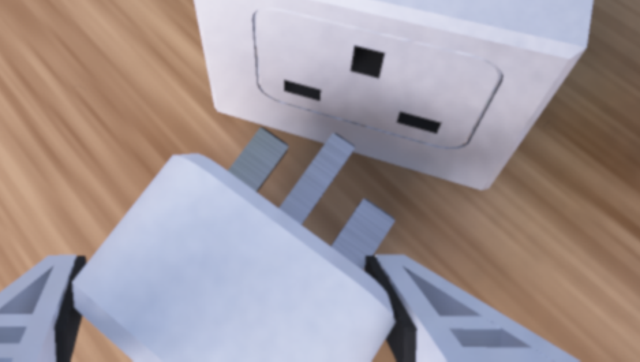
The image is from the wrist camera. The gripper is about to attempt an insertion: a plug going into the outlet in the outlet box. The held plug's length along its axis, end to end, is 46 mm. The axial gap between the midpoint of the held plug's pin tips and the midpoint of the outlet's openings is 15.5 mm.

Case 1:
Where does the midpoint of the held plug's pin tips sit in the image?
[333, 158]
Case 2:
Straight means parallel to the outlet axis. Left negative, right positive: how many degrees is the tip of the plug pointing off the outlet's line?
17°
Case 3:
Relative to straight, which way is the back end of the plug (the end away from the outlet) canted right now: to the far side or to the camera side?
Far side
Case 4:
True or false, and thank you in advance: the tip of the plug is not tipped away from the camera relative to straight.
True
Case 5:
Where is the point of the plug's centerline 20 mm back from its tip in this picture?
[267, 252]
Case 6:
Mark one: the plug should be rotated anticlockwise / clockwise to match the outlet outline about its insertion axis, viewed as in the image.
anticlockwise
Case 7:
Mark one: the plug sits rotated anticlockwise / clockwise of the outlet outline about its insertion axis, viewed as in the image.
clockwise
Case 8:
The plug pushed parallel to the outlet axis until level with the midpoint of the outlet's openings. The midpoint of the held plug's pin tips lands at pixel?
[356, 82]
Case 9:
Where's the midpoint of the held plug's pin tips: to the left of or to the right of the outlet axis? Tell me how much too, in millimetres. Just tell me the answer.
1 mm left
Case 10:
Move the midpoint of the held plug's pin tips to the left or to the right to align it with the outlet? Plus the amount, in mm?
1 mm right
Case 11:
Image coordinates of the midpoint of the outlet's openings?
[363, 82]
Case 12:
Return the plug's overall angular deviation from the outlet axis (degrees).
17
